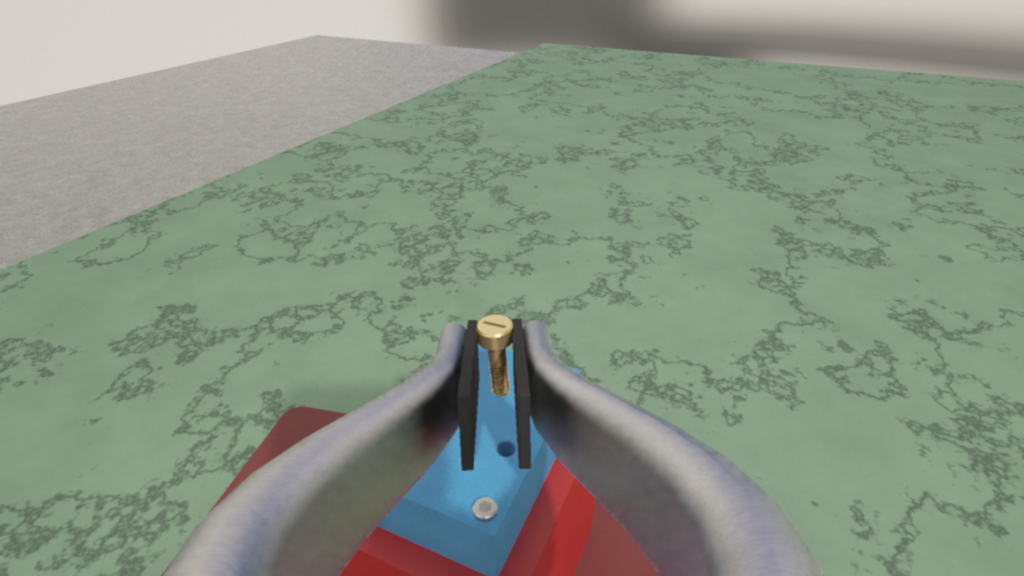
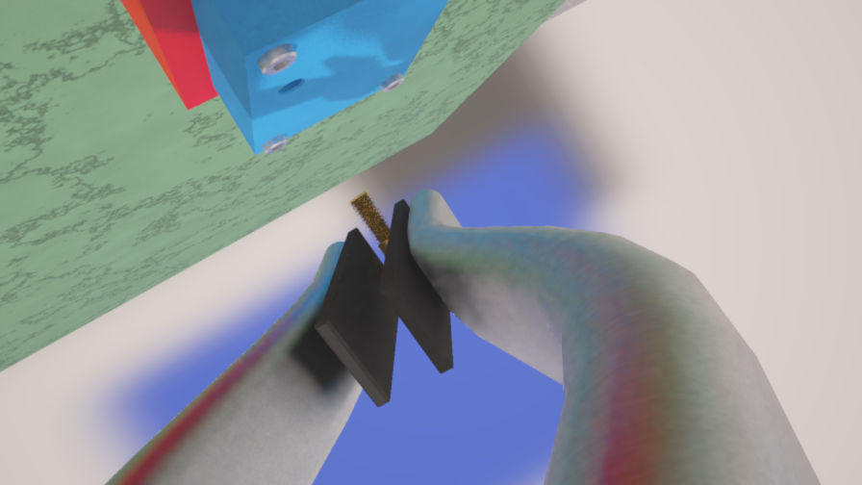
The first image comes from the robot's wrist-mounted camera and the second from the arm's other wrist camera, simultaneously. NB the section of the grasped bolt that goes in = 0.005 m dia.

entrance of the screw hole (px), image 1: (506, 448)
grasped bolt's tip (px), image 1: (501, 391)
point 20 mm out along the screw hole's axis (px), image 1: (504, 401)
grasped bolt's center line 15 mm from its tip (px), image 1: (496, 349)
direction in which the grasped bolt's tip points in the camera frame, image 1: [0.07, 0.84, 0.54]
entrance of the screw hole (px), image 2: (291, 87)
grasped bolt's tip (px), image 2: (358, 196)
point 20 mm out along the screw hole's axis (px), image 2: (340, 169)
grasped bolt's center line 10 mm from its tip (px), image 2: (385, 236)
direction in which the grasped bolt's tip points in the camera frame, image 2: [-0.56, -0.83, -0.05]
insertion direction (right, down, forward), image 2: [-0.51, -0.86, -0.05]
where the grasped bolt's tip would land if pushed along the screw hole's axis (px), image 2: (289, 83)
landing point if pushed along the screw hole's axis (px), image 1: (503, 456)
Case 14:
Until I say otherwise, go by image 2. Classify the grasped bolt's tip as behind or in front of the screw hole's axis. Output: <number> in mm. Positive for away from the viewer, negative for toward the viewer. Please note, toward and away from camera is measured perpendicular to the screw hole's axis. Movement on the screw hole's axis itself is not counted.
-3.1
